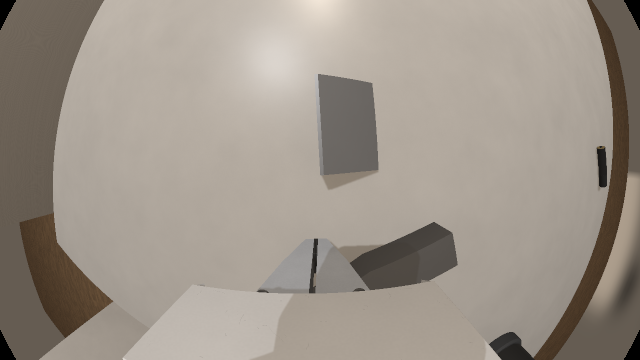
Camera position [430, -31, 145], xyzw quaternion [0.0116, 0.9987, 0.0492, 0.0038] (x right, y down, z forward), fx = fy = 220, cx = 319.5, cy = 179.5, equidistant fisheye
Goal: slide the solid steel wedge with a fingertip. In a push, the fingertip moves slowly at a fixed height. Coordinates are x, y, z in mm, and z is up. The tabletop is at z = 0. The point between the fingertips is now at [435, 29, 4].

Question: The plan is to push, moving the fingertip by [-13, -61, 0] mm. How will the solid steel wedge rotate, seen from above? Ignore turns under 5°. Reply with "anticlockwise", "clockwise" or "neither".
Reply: neither

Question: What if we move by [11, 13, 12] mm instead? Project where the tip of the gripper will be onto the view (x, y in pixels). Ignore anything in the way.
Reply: [299, 272]

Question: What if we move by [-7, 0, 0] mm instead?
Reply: [327, 247]
